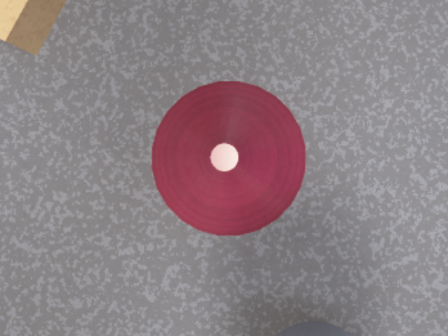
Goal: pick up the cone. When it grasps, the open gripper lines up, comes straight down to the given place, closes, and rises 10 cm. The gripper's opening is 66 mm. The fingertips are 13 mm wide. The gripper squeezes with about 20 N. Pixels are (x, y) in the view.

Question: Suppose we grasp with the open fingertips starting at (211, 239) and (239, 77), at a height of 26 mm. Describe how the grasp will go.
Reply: It slips out of the fingers as they lift.
